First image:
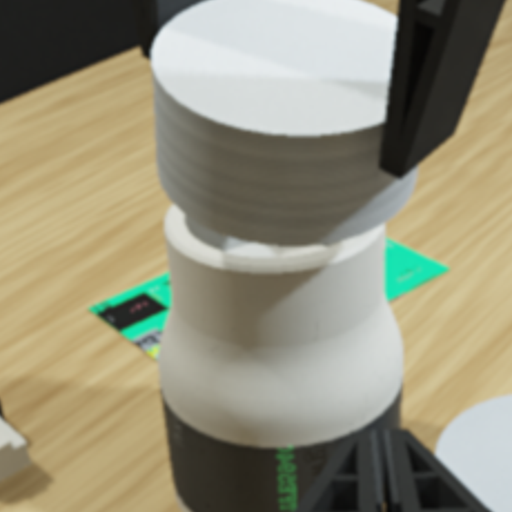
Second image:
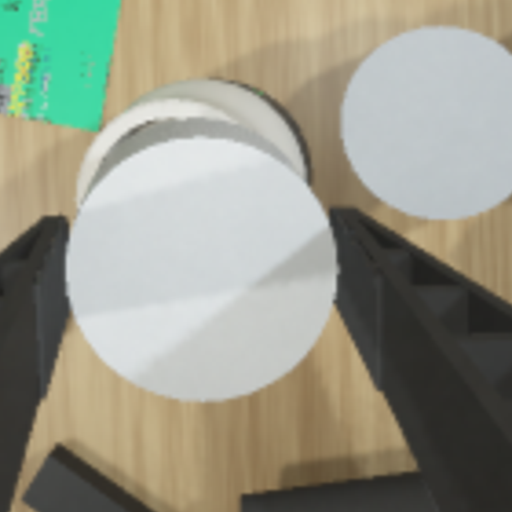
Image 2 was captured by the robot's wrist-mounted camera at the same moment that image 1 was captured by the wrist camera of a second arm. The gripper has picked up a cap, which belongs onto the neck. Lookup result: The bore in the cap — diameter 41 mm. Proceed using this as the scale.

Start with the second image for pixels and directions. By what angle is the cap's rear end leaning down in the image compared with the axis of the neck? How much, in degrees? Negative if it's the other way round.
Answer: 7
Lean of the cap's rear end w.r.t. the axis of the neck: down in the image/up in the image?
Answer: down
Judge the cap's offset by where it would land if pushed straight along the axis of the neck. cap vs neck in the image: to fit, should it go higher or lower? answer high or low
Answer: high
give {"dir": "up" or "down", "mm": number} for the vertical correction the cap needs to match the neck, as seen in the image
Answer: {"dir": "up", "mm": 5}
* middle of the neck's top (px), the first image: (274, 212)
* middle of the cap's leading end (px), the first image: (286, 161)
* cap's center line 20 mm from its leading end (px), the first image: (292, 60)
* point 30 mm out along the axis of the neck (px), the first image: (267, 54)
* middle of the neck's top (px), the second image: (172, 200)
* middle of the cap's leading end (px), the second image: (197, 235)
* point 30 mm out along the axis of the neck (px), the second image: (138, 221)
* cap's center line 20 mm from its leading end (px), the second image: (200, 269)
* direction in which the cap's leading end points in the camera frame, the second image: [0.03, -0.11, 0.99]
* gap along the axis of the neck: 14 mm
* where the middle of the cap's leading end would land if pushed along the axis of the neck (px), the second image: (208, 225)
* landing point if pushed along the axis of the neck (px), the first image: (289, 233)
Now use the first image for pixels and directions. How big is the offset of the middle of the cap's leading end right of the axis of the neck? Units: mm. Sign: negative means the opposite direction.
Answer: 3
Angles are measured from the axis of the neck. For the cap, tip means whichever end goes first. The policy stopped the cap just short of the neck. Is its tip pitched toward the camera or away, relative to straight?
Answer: Its tip is pitched away from the camera.
